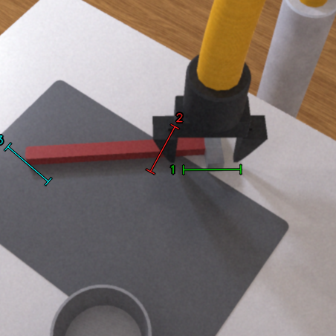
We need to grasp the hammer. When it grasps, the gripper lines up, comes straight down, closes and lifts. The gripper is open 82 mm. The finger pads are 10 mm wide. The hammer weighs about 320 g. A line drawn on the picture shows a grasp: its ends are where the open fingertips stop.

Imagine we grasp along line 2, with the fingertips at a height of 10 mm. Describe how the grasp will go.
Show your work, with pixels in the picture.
Open fingertips: [150, 171] and [174, 126]
Way in: clear.
The fingers overlap it by 7 mm from their tips.
Width at the pads: 29 mm
Once gripped, the pads press on it about 25° from head-on.
Weight: about 320 g
Center of mass: [197, 146], 47 mm horizontally from the middle of where it's gripped
That's more twist than the pads can resist.
Answer: It swings in the fingers, since they grip too far from its center of mass.
